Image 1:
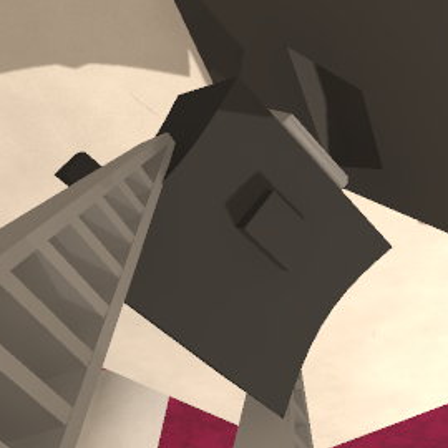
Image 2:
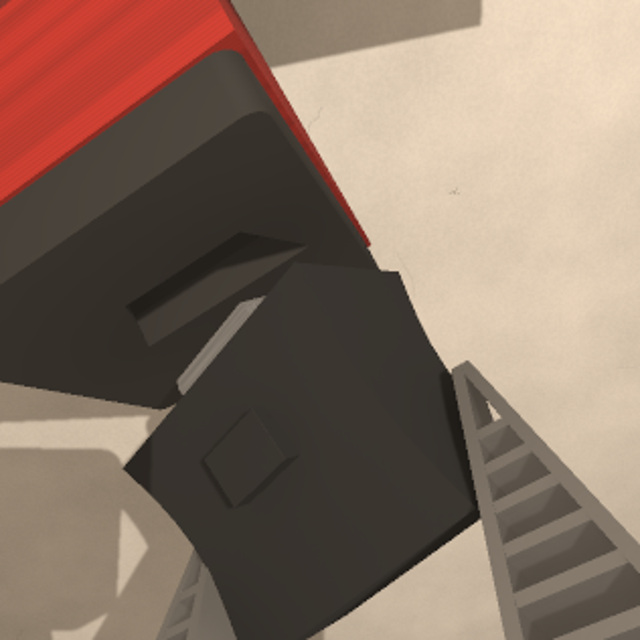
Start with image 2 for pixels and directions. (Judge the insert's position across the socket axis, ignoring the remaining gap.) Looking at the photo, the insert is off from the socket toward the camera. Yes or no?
No
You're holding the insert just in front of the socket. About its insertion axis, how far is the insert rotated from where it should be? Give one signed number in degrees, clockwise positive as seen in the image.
-22°
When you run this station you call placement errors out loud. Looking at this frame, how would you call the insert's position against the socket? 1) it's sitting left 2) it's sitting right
2
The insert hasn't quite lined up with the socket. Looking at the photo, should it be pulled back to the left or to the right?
It should be pulled back to the left.
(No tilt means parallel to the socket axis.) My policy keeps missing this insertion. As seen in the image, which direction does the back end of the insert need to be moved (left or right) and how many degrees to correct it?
Left, 7 degrees
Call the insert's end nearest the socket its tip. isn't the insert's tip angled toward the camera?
no
